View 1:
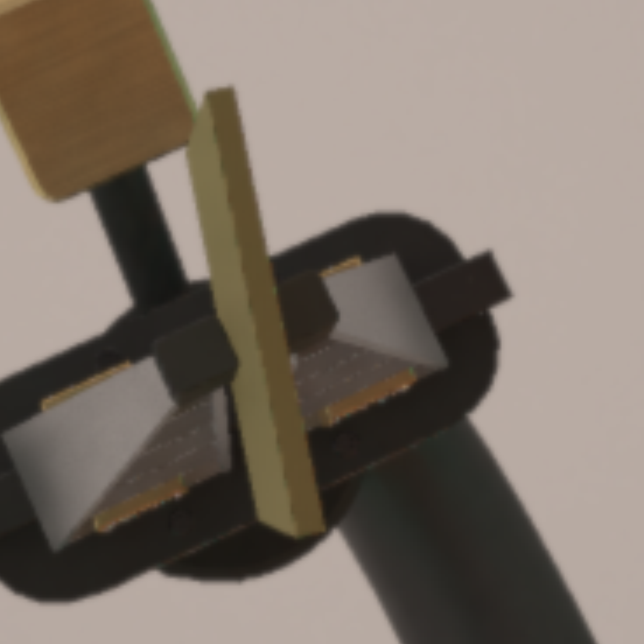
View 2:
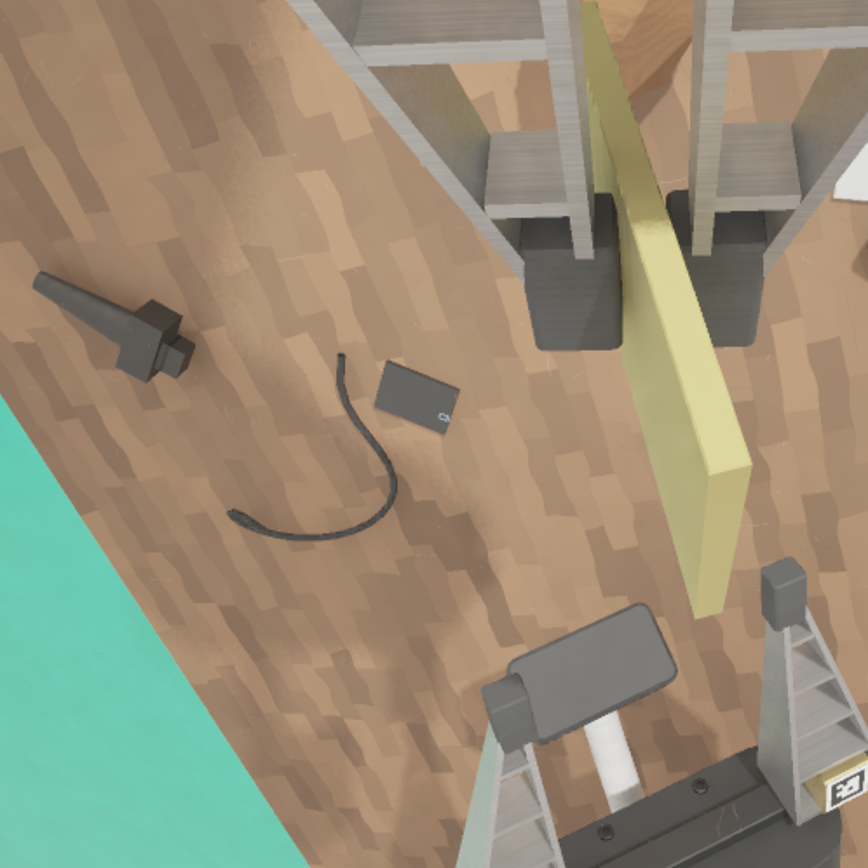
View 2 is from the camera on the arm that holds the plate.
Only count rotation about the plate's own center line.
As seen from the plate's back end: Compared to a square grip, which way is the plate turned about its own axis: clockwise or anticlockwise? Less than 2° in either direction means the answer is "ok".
Anticlockwise
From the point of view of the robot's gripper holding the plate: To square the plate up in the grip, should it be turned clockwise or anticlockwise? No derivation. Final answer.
Clockwise
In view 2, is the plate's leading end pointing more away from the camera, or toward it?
Away
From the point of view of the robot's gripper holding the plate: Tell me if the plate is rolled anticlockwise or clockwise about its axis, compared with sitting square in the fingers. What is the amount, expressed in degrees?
13° anticlockwise
